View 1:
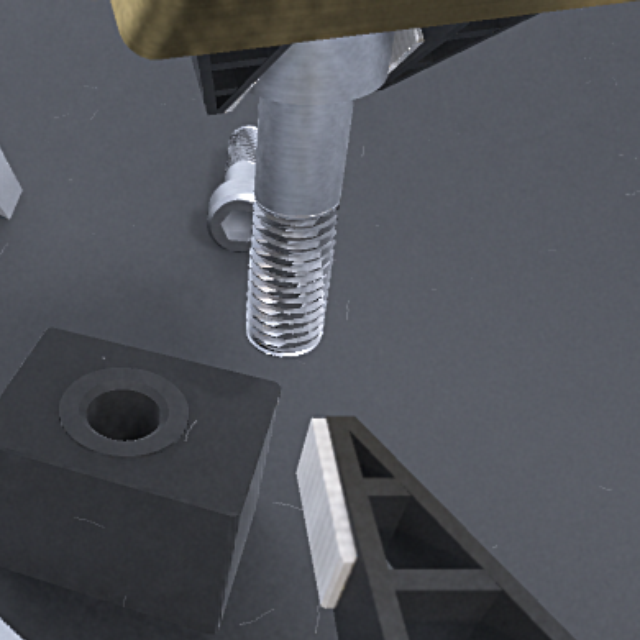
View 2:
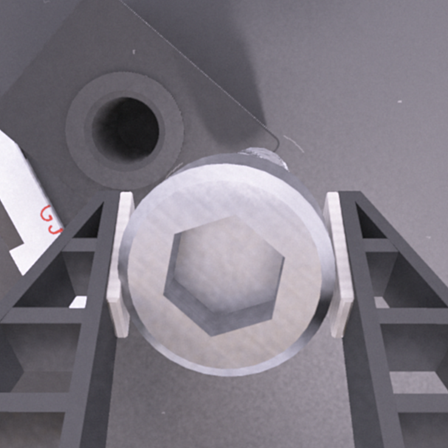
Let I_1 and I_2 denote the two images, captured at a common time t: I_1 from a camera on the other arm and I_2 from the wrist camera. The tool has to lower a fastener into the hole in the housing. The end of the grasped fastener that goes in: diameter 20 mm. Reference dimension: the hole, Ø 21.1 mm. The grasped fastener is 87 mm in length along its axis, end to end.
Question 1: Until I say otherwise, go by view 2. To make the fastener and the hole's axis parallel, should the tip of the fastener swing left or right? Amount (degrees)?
left, 6°
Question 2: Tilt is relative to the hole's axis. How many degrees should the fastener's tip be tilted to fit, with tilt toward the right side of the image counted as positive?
-6°
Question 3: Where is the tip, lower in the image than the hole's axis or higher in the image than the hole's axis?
lower
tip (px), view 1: (283, 334)
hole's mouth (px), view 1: (124, 409)
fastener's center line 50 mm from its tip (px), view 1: (300, 161)
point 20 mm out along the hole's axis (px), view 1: (126, 353)
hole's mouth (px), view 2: (124, 131)
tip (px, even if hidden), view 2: (255, 182)
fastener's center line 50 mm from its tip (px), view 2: (242, 221)
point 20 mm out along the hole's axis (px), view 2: (113, 136)
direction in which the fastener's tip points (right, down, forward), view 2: [0.10, -0.14, 0.99]
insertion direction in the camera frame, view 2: [0.00, -0.13, 0.99]
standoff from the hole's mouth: 2.5 cm
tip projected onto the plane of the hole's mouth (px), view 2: (251, 171)
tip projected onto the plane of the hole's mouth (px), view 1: (268, 405)
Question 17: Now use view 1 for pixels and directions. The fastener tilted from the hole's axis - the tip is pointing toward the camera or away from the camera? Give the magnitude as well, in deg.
away, 3°
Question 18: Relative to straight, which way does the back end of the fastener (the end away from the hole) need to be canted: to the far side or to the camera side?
Far side
